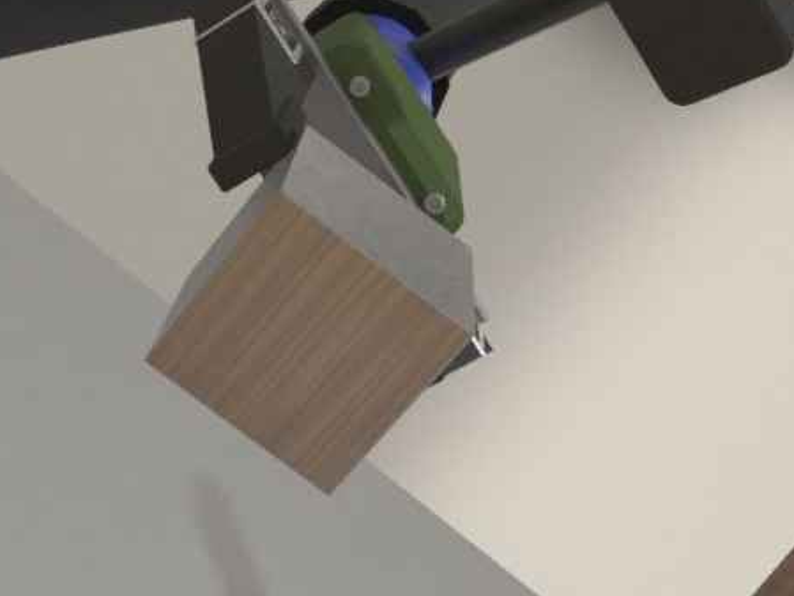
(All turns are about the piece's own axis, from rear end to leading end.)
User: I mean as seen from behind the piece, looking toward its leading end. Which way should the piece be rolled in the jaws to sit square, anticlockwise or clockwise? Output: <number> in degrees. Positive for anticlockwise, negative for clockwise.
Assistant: 20
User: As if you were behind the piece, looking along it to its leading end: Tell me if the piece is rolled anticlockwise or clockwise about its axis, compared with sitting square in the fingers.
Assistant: clockwise
